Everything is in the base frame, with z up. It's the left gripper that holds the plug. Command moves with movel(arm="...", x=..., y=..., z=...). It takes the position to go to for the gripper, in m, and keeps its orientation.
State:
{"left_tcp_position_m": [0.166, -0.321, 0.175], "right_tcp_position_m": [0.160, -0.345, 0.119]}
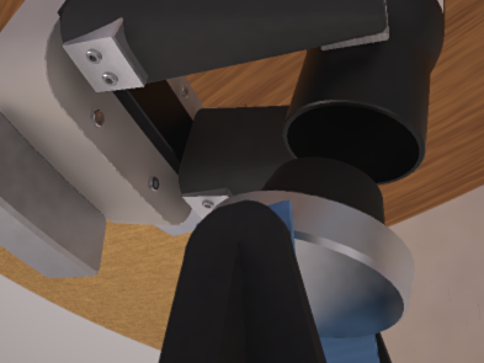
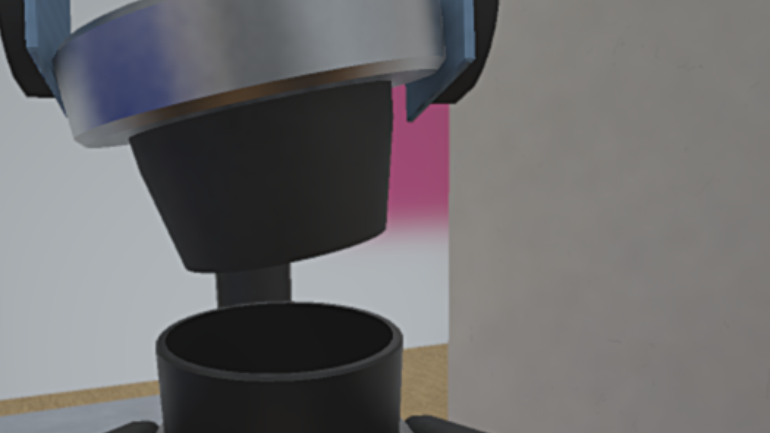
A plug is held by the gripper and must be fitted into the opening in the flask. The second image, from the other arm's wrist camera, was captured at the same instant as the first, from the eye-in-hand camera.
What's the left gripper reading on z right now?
0.175
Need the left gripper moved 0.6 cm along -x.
movel(arm="left", x=0.160, y=-0.321, z=0.175)
